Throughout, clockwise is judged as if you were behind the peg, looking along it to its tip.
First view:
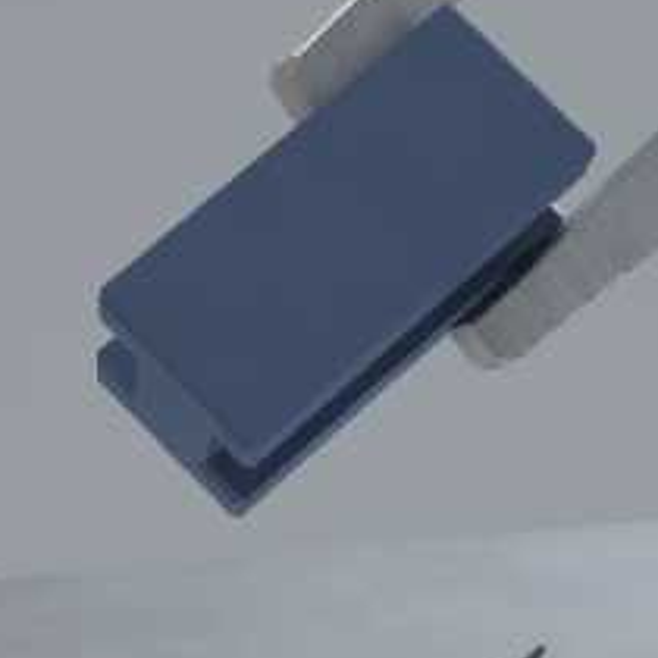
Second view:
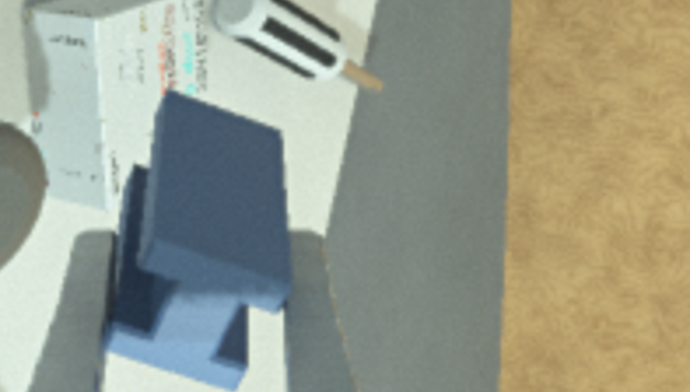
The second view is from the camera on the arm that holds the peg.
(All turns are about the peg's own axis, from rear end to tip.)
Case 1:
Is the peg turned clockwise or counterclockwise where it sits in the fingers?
clockwise
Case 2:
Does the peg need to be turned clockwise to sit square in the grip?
no
